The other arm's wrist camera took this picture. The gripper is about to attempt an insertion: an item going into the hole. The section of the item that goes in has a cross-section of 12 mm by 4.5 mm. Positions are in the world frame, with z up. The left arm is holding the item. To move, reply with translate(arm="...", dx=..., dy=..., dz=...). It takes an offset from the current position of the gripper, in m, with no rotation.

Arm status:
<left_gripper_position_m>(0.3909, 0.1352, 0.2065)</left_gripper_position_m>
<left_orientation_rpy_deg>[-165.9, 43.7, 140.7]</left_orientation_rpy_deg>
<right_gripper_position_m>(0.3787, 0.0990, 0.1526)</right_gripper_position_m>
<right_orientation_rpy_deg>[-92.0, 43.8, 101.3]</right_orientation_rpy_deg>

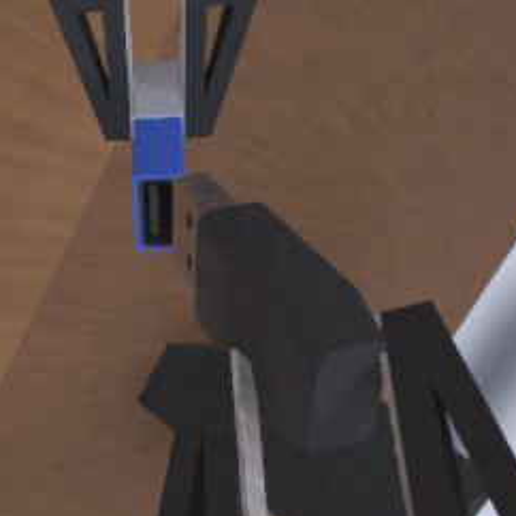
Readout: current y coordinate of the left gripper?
0.1352
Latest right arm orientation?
[-92.0, 43.8, 101.3]
